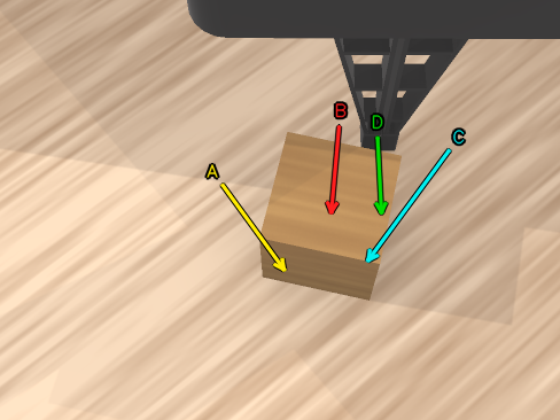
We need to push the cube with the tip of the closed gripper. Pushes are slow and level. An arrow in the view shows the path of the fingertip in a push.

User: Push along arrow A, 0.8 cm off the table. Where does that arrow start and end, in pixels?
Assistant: From (222, 185) to (284, 269)

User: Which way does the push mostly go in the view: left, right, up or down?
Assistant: down

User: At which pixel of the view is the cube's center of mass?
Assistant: (329, 218)

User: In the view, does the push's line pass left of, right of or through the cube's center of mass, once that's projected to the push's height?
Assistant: Left of it

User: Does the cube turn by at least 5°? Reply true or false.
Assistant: true
